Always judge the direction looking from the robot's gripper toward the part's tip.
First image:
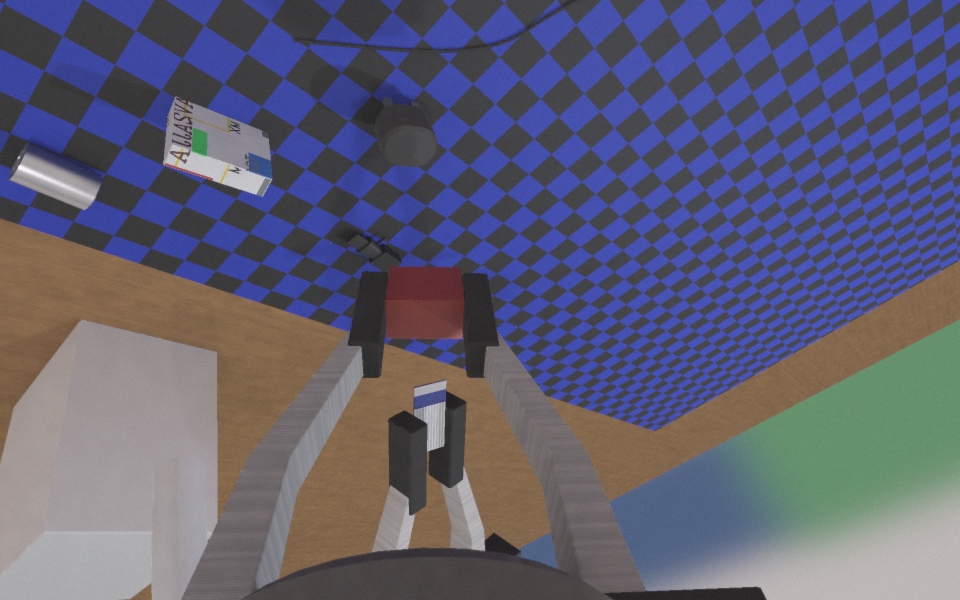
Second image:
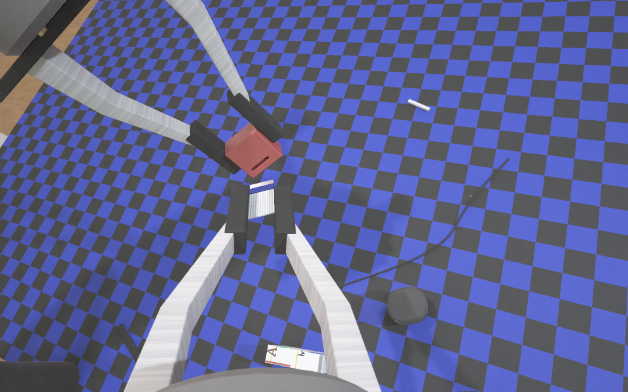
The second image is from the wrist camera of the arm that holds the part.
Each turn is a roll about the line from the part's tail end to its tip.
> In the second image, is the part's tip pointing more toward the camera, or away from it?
Away
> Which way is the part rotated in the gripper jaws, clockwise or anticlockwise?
Anticlockwise
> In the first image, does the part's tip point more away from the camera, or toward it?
Toward
